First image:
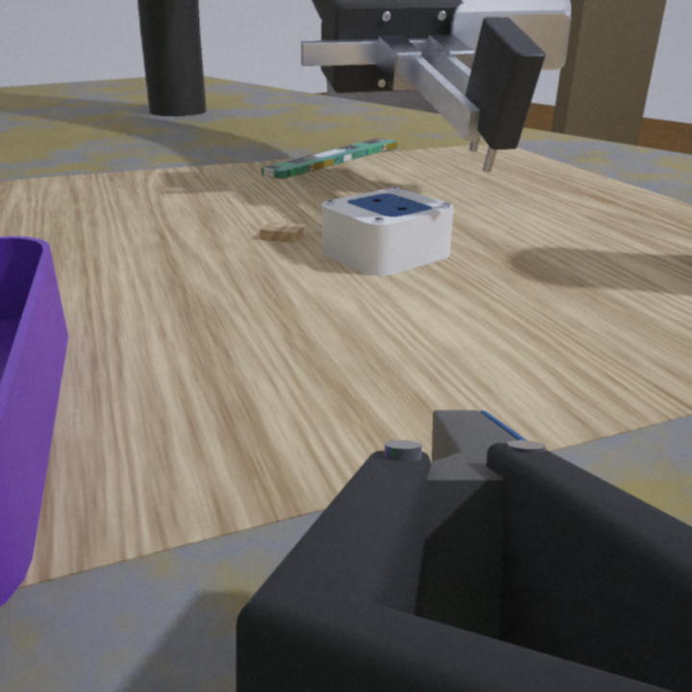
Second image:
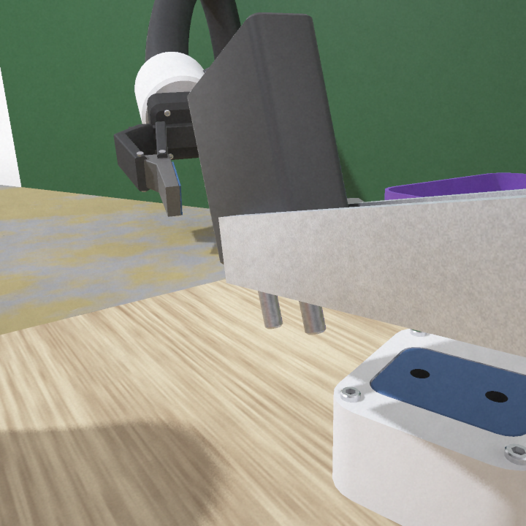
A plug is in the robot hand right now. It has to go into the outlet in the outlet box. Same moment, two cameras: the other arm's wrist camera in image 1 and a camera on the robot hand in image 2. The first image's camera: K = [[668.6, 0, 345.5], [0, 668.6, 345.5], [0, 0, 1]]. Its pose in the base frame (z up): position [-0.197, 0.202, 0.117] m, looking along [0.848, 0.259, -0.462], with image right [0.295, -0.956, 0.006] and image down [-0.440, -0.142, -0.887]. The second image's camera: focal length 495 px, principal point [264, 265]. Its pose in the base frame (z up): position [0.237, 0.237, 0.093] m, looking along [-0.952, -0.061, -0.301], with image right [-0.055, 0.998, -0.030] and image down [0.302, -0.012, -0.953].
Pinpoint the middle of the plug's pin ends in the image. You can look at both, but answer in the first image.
[479, 160]
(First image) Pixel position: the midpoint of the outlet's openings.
[389, 204]
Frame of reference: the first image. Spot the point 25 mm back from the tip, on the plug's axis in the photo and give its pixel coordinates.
[492, 111]
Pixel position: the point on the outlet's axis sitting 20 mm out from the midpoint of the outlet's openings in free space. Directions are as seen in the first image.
[390, 163]
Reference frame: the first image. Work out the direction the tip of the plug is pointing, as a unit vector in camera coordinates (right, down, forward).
[-0.10, 0.70, 0.70]
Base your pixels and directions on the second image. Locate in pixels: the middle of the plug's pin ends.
[293, 329]
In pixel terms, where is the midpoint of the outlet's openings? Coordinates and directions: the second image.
[456, 384]
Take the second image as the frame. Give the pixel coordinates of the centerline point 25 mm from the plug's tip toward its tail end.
[271, 217]
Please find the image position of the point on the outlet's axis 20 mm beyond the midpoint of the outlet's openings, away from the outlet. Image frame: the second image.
[463, 311]
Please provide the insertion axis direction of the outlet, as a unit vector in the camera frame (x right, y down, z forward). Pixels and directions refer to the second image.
[0.03, 0.95, 0.30]
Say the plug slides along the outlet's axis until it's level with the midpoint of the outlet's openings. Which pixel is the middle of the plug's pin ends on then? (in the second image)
[294, 415]
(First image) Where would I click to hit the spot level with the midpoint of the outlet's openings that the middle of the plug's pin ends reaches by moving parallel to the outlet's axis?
[475, 204]
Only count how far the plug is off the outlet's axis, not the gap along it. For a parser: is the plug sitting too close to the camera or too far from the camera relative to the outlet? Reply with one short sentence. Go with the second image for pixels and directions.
It is too close to the camera.
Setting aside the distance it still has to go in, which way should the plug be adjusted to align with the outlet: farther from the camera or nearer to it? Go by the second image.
Farther
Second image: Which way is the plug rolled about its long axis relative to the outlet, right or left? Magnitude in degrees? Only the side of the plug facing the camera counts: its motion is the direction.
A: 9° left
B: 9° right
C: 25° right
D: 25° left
D
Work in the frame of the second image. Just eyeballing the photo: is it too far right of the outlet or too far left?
It's too far left.
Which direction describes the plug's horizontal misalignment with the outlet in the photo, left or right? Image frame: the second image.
Left
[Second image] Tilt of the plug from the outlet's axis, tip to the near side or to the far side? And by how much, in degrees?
13° to the near side
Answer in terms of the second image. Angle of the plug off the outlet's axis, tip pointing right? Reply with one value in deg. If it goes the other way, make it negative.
13
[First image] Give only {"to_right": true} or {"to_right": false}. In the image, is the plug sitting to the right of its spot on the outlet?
{"to_right": true}
